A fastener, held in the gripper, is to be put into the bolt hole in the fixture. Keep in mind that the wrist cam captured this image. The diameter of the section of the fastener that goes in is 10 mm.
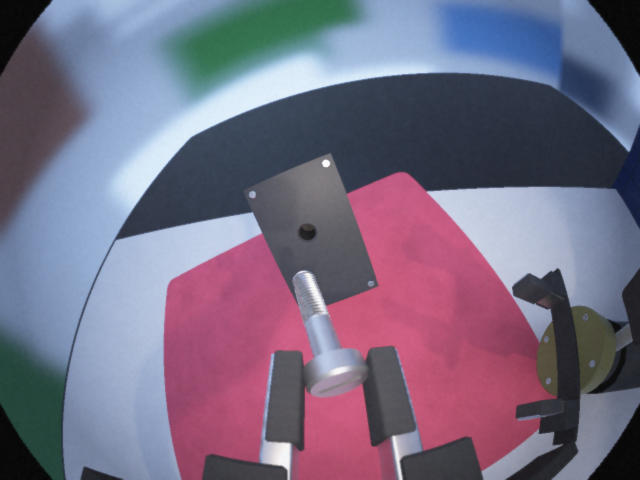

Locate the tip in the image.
[303, 279]

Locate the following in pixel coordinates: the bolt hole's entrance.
[307, 233]

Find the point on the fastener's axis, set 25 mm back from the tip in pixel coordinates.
[317, 321]

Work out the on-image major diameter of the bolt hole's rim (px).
16

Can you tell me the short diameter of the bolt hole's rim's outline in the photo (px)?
16

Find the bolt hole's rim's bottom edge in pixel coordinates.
[307, 241]

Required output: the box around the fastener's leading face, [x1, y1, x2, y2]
[292, 270, 314, 287]

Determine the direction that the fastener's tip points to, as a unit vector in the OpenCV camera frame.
[-0.25, -0.47, 0.85]

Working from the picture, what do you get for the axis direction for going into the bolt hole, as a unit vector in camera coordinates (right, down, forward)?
[-0.02, -0.27, 0.96]

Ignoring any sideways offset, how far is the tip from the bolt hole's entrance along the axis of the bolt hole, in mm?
Hard to tell when looking along the axis: probably 55 to 71 mm. A side view would settle it.

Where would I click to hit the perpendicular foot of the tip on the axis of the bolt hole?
[302, 267]

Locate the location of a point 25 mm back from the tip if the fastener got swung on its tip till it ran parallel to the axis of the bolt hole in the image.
[300, 310]

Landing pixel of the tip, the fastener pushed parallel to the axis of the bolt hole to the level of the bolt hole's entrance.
[307, 240]

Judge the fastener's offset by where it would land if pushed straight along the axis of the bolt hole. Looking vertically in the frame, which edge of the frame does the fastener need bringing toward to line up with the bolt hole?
The top edge

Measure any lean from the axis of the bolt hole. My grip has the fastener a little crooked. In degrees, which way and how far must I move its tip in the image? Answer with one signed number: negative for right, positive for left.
-13°

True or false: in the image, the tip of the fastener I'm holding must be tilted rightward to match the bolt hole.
True

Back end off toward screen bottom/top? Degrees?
Toward screen bottom, 13°

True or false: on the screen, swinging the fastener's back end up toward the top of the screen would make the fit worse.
False
